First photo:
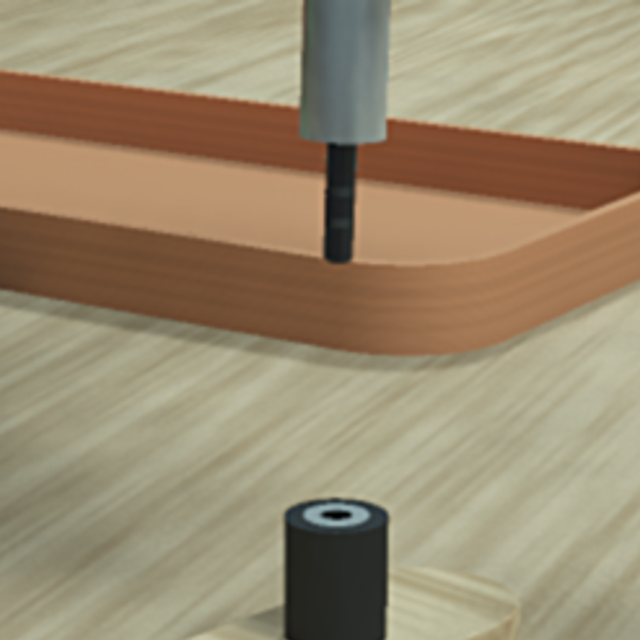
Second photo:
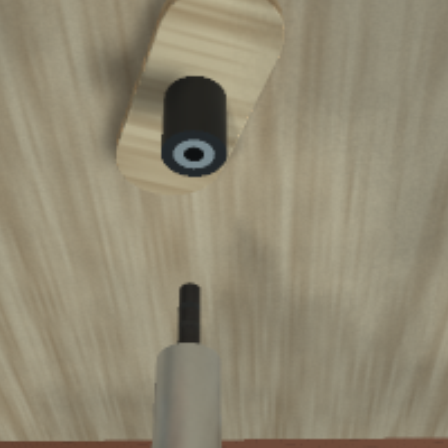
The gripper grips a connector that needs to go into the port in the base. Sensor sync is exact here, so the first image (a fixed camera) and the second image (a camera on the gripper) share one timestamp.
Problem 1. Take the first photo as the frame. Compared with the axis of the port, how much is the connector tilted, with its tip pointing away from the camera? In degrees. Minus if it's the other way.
-3
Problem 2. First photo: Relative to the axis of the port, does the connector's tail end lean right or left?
Right
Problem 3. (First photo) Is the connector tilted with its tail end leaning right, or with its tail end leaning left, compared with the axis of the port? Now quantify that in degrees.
2° right
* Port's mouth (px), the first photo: (336, 515)
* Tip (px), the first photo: (337, 262)
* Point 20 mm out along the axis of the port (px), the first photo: (337, 349)
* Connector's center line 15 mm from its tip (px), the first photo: (342, 127)
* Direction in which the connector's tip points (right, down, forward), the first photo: [-0.03, 0.95, 0.32]
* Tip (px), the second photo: (190, 287)
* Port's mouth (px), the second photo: (193, 154)
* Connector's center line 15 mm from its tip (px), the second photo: (188, 367)
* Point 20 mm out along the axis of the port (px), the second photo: (191, 239)
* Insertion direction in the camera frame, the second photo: [0.03, -0.74, 0.68]
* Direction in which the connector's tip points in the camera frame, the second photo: [0.03, -0.70, 0.72]
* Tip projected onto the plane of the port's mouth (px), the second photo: (193, 154)
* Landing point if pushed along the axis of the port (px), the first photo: (336, 514)
